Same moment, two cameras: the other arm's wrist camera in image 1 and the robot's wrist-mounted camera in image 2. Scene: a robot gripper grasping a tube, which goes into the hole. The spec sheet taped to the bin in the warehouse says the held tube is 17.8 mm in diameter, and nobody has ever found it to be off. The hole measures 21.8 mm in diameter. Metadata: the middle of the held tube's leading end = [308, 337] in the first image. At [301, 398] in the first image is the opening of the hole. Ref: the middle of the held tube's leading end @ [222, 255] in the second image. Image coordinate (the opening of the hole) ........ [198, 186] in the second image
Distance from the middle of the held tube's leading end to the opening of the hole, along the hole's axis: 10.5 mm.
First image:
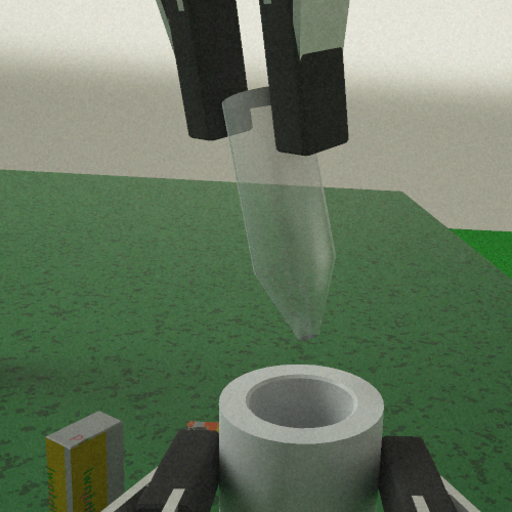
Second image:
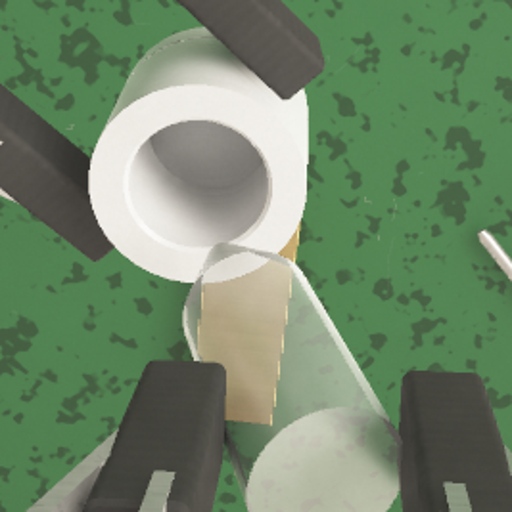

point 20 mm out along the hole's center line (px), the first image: [305, 306]
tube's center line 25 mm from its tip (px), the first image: [287, 222]
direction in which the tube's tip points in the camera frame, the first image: [0.18, 0.98, 0.04]
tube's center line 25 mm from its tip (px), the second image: [264, 346]
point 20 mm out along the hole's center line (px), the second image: [183, 248]
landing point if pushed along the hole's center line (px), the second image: [227, 223]
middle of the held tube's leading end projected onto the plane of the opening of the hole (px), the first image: [306, 382]
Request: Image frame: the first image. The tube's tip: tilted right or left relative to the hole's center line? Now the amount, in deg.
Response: 12.5° right
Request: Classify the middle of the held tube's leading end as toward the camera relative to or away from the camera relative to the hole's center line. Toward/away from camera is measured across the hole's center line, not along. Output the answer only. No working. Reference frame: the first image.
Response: away
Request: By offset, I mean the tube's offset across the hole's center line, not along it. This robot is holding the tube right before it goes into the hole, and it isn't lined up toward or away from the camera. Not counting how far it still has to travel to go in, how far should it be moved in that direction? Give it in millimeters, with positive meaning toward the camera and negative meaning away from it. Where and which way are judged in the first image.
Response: +8 mm
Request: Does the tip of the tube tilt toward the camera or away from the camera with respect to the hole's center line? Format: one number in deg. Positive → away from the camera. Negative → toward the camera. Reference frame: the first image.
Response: -11.5
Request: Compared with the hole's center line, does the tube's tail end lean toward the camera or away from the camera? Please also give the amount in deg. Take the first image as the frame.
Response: 11.5° away
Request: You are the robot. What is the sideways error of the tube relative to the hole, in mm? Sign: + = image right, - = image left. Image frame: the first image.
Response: +1 mm
